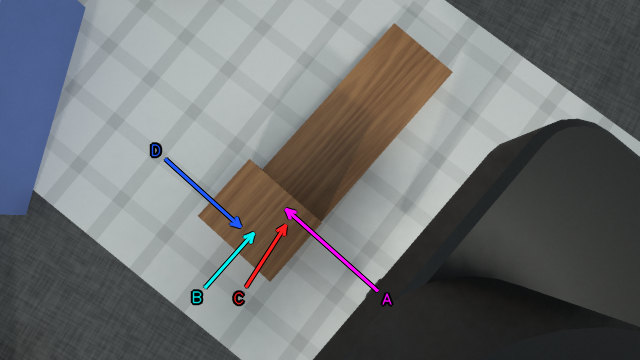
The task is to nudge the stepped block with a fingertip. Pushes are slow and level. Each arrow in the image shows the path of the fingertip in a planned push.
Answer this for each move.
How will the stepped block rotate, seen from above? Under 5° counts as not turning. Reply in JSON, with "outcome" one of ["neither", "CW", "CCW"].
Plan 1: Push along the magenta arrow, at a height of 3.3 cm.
{"outcome": "CW"}
